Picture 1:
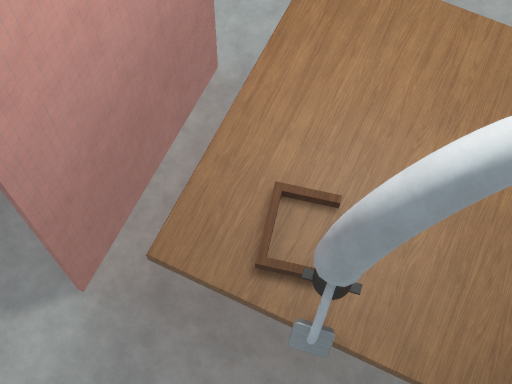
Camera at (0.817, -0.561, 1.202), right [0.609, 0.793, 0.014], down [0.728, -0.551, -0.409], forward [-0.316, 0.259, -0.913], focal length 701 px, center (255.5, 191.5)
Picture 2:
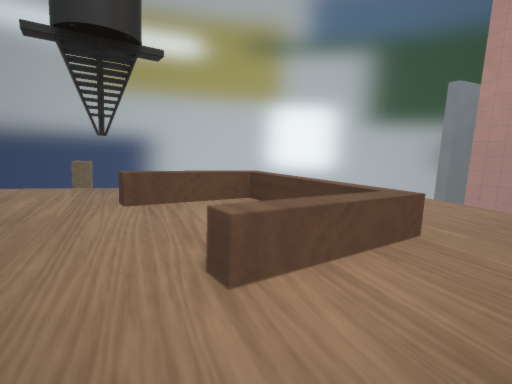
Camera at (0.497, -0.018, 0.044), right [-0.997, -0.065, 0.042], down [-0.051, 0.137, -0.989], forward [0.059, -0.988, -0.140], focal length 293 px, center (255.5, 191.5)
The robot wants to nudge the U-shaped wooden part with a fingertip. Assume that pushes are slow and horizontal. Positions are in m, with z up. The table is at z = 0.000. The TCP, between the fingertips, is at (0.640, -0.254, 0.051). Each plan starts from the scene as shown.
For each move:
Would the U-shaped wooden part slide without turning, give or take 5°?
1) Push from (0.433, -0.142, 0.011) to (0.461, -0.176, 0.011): Yes
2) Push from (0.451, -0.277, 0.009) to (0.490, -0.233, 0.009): Yes
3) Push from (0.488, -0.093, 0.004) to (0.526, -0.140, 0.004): No
